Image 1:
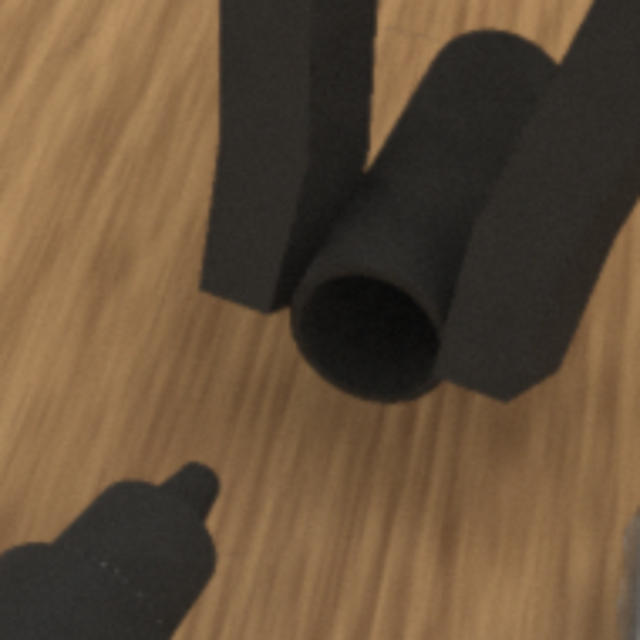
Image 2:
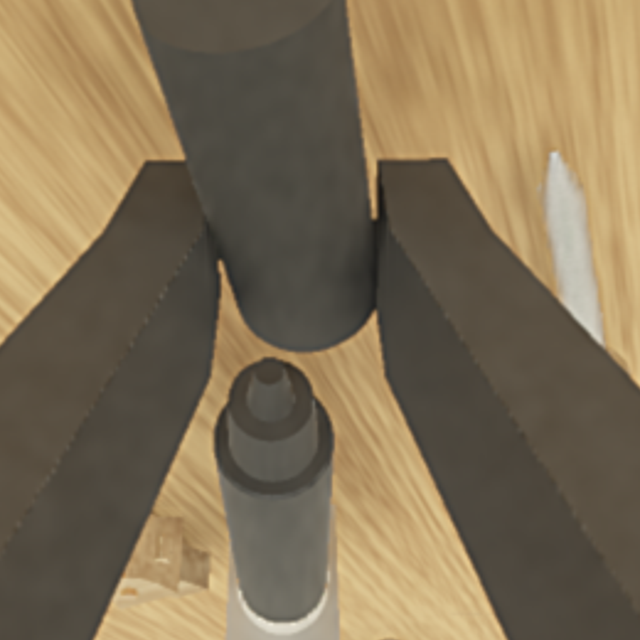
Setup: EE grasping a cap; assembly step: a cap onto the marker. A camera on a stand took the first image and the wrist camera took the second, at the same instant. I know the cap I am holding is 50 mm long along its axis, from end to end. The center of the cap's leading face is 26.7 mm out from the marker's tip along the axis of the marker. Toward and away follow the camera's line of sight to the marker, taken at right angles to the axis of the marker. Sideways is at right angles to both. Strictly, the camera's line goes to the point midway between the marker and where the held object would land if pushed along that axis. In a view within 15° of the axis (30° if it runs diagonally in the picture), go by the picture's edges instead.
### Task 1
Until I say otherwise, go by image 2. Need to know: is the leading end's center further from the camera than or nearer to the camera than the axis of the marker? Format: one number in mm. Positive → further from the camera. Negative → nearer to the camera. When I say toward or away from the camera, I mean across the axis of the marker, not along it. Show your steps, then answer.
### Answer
Image 2: leading end at [307, 286], marker at [269, 370]
Image 1: leading end at [369, 335], marker at [201, 480]
Let g be the gap along the axis, d the offset away from image 2's camera, and s the offset to the right in image 2
s ≈ 5.5 mm
In image 2 it looks 9.6 mm out along the axis: 0.45 g + 0.89 d - 0.04 s = 9.6
In image 1 it looks 22.8 mm out along the axis: 0.74 g - 0.61 d + 0.27 s = 22.8
Solving: g = 26.8 mm, d = -2.5 mm
Final answer: -2.5
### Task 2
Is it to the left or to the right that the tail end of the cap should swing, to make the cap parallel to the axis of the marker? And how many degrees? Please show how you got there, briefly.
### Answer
Leading end at [307, 286]
30 mm back along its center line: [271, 130]
If it were straight, that would be at [308, 127]
The difference has a component of 36.9 px to the left
At about 9.99 px/mm, that's 36.9 / 9.99 = 3.7 mm
Its tail end leans asin(3.7 / 30) = 7° that way, so its leading end points to the right
Final answer: 7° right
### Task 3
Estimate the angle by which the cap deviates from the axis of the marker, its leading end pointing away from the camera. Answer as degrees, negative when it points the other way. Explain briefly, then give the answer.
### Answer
If it were straight, the cap would be seen about 31° from end-on
It's seen about 32° from end-on
Its tail end leans 32 - 31 = 1° further from the camera, so its leading end points nearer to the camera
Final answer: -1
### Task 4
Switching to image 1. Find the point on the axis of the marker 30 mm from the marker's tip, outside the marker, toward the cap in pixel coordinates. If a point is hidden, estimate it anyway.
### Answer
[333, 317]
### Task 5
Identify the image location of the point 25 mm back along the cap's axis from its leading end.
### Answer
[438, 207]
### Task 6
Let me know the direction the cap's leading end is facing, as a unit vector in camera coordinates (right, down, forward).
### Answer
[-0.33, 0.52, -0.79]
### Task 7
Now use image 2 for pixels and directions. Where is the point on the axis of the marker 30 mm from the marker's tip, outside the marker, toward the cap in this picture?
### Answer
[262, 257]
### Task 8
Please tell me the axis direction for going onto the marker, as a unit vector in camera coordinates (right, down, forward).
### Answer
[0.03, 0.68, 0.73]
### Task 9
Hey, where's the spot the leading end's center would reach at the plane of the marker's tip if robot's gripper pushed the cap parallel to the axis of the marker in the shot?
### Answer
[307, 384]
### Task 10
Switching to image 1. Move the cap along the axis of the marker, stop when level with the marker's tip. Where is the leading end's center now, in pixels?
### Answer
[253, 483]
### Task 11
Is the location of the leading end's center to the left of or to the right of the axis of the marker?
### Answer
Right
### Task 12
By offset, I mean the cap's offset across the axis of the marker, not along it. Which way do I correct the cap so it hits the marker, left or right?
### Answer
left
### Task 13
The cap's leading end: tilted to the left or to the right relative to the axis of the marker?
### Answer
Right
